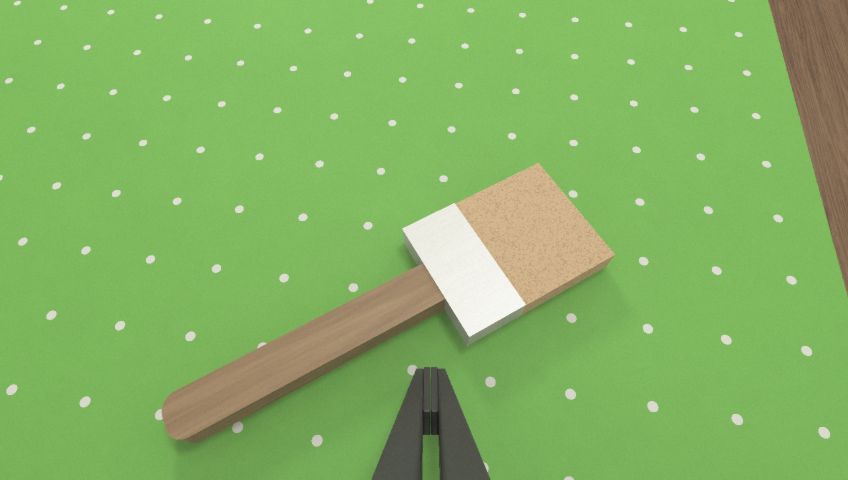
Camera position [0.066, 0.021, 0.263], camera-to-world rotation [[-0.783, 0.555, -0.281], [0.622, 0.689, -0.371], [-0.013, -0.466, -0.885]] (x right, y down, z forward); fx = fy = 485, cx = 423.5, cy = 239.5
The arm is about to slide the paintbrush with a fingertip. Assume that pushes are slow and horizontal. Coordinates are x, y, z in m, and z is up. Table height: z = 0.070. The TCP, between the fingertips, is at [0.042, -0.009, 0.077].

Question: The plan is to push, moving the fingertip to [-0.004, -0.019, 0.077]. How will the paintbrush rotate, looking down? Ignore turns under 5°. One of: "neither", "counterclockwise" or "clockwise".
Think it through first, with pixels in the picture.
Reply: The push goes from [430, 377] to [501, 288].
In the picture, it goes mostly up.
The center of mass is at [437, 284].
The push's line passes right of the center of mass.
Pushing up, right of the center of mass, turns it counterclockwise.
Answer: counterclockwise
